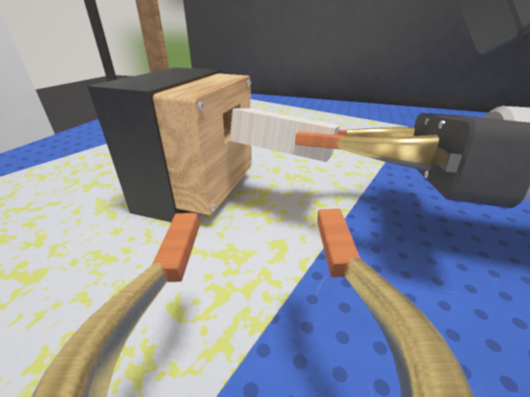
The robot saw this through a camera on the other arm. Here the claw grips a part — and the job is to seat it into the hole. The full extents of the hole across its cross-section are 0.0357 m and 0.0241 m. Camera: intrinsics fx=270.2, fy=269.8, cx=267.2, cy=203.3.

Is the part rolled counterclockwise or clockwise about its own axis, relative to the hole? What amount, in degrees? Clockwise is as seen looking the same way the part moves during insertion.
Clockwise, 13°

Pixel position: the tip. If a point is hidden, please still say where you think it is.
(241, 123)

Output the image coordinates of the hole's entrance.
(232, 122)

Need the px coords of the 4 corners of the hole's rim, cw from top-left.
(222, 113), (240, 102), (241, 130), (224, 144)

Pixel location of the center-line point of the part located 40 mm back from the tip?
(287, 133)

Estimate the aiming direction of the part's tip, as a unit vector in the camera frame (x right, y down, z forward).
[-0.93, -0.26, 0.25]

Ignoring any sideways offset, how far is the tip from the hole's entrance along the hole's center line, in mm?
7.1 mm

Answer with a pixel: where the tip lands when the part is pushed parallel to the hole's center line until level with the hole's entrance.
(232, 122)

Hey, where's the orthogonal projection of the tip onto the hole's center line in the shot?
(241, 123)

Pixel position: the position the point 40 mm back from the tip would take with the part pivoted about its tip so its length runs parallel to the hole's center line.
(288, 129)
